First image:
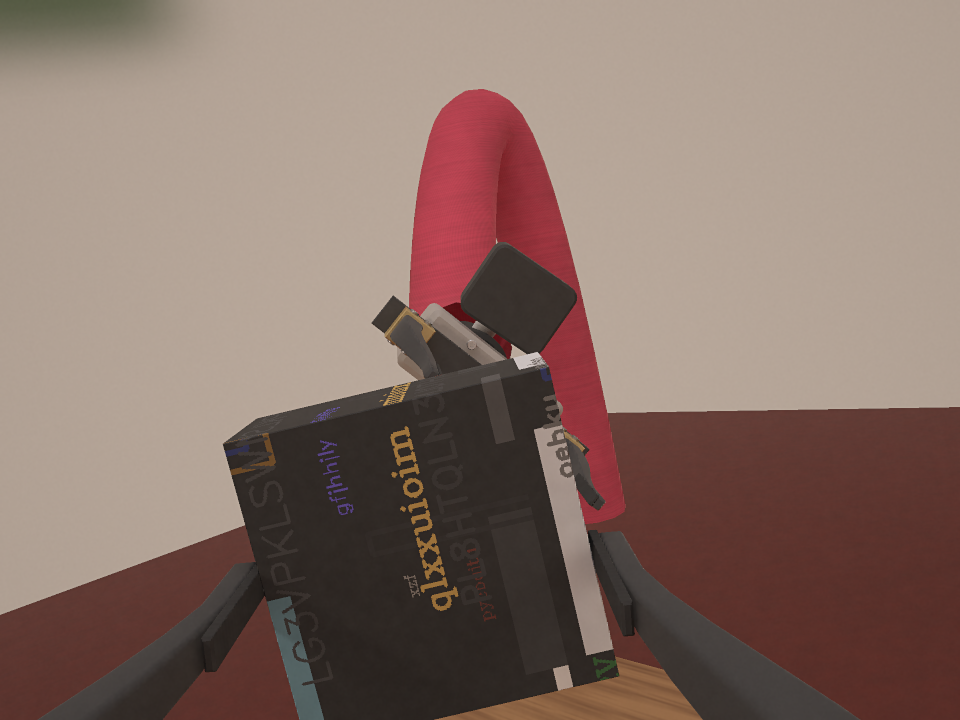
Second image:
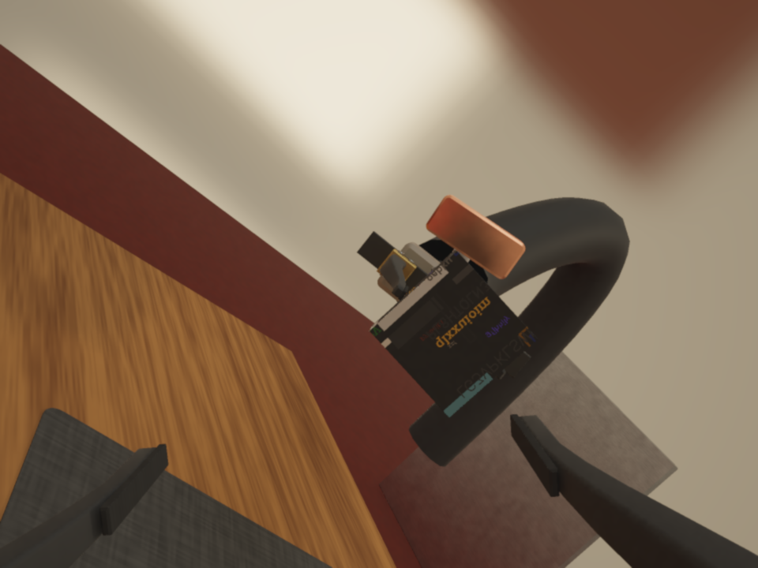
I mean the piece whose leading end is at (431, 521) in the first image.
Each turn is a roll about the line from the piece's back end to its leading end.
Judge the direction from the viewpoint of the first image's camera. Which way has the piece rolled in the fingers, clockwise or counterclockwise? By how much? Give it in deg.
counterclockwise, 9°

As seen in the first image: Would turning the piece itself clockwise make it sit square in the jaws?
yes

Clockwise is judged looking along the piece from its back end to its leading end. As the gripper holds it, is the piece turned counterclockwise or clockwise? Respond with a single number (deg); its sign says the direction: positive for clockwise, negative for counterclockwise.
-9
